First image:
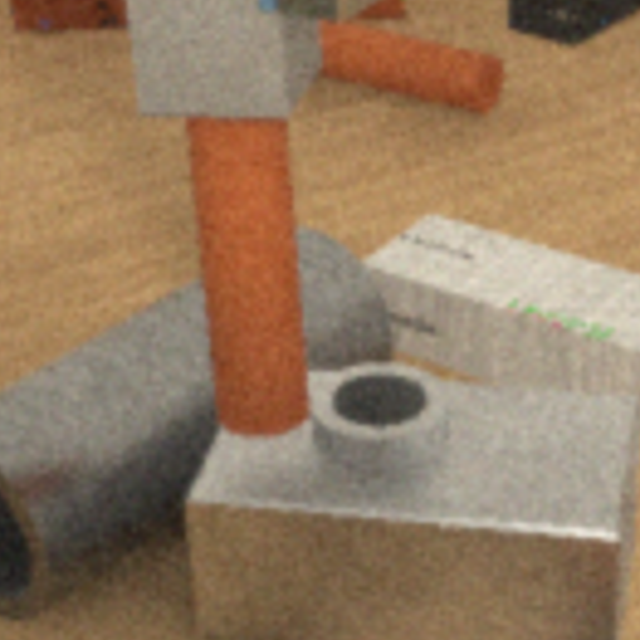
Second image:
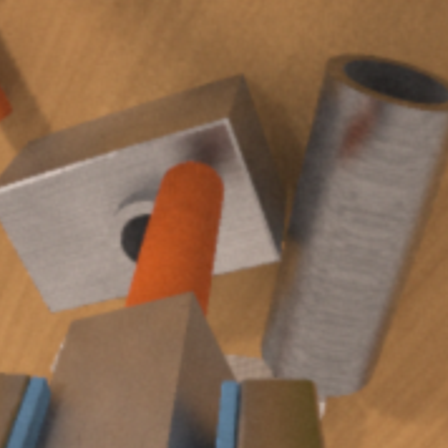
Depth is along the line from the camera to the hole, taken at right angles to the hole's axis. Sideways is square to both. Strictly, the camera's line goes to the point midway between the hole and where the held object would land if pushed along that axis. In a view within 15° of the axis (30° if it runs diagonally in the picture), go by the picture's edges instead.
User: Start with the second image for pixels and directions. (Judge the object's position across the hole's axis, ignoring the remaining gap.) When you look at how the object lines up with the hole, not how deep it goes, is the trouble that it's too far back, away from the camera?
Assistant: No
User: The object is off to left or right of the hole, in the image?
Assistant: Right
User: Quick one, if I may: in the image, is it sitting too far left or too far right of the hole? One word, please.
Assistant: right
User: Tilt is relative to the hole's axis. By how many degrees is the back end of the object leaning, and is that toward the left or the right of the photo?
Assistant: 4°, toward the right.
